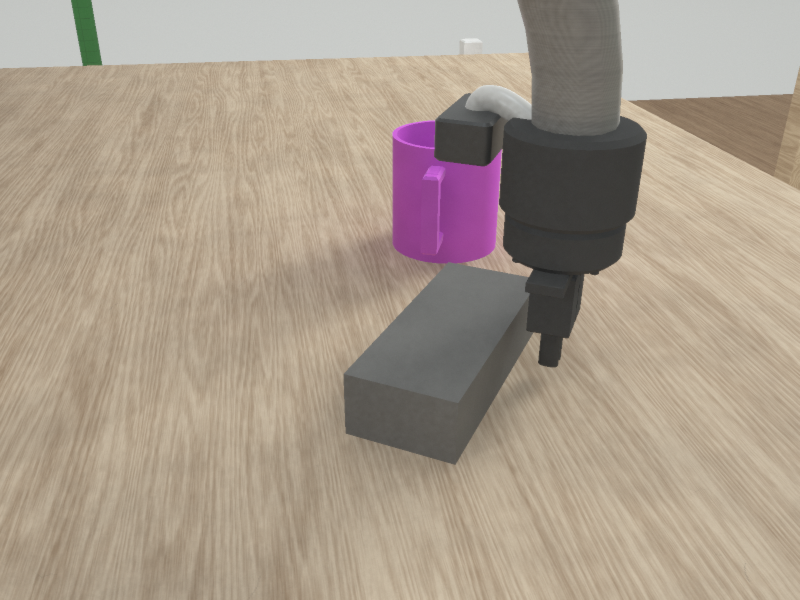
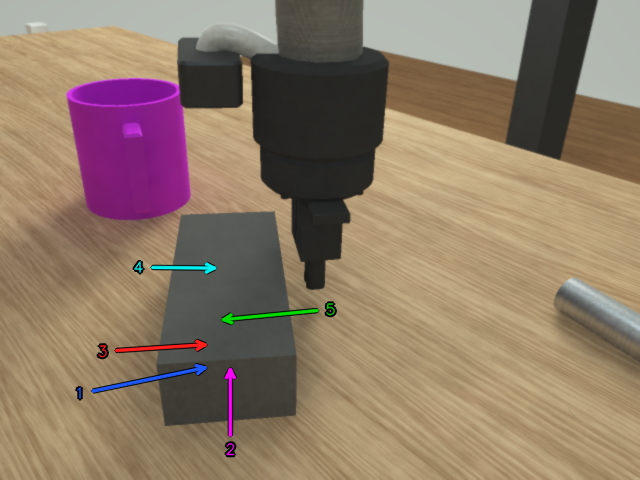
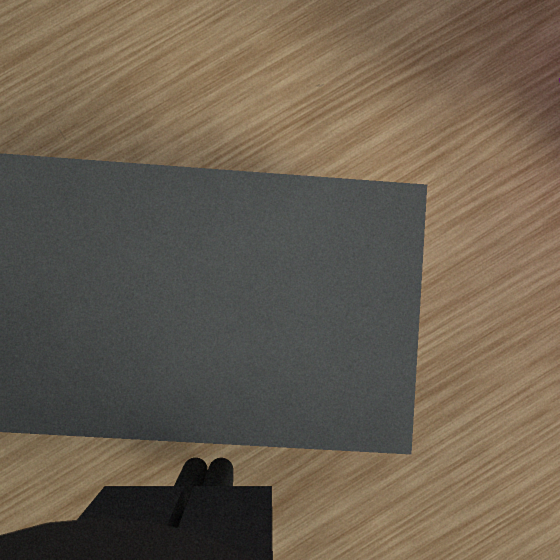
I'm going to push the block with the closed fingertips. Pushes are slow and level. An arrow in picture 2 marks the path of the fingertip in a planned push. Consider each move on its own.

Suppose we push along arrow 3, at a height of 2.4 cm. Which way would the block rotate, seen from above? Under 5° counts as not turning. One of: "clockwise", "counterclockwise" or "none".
counterclockwise

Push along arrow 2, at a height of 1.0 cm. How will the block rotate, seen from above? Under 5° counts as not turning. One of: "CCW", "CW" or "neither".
neither

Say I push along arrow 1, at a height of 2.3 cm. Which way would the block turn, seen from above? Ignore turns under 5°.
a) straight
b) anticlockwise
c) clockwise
b
